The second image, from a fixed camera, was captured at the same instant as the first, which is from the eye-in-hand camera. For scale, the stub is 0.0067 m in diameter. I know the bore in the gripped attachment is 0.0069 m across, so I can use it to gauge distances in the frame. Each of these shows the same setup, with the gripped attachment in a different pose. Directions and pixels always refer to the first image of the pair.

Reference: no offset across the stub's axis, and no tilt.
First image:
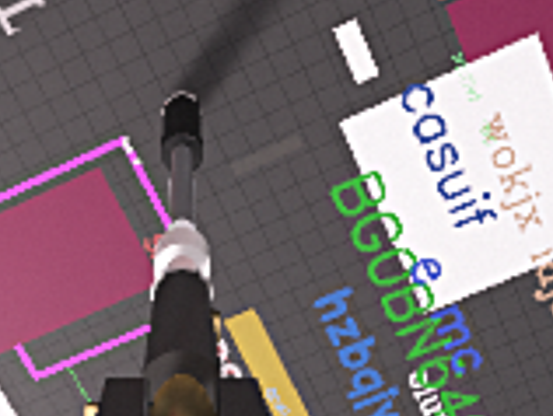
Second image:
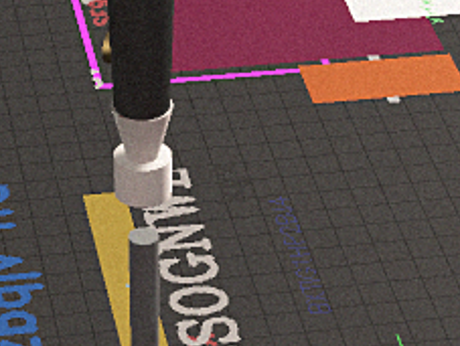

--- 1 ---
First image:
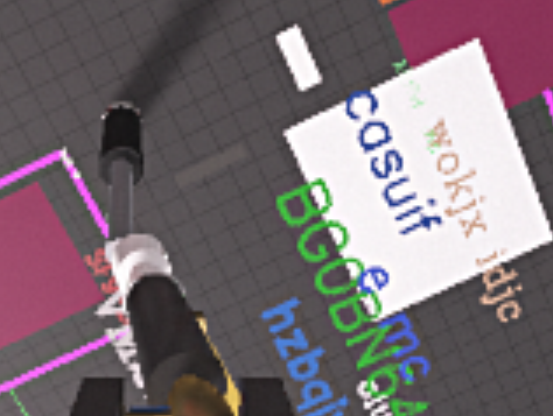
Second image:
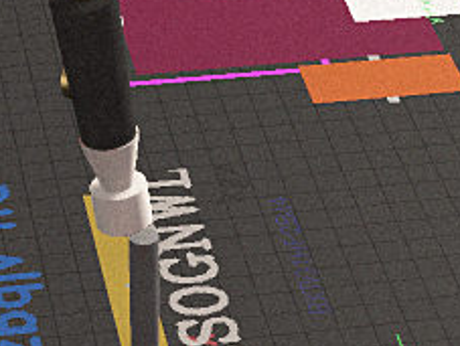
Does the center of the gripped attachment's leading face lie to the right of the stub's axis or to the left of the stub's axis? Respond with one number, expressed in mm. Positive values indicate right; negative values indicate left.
4.4
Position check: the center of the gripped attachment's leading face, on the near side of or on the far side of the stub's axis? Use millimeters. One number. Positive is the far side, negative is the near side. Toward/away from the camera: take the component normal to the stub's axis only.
0.1
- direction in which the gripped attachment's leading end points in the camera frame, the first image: [-0.20, -0.26, 0.94]

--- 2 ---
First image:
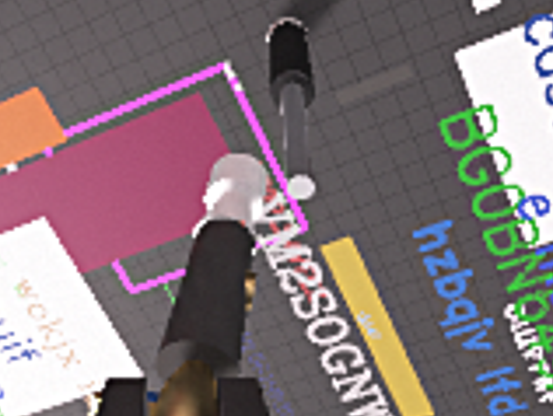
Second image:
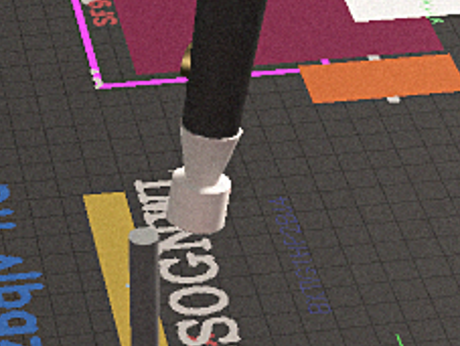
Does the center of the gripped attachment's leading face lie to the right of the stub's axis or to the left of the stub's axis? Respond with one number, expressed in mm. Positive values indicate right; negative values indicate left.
-13.9
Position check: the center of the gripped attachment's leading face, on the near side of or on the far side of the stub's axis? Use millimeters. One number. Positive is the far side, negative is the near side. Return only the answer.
-10.6
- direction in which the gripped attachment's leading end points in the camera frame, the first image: [0.19, -0.55, 0.81]
